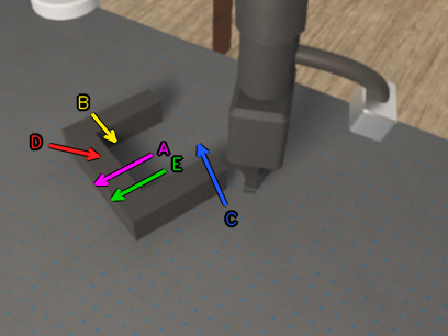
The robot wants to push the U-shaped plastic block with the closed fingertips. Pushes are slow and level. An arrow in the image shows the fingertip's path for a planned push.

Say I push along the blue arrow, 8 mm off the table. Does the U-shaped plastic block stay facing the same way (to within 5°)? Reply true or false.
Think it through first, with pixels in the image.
The push goes from (225, 204) to (199, 145).
In the image, it goes mostly up.
The center of mass is at (132, 163). Projected to the push's height, it's at (133, 168).
The push's line passes right of the center of mass.
Pushing up, right of the center of mass, turns it counterclockwise.
Answer: false
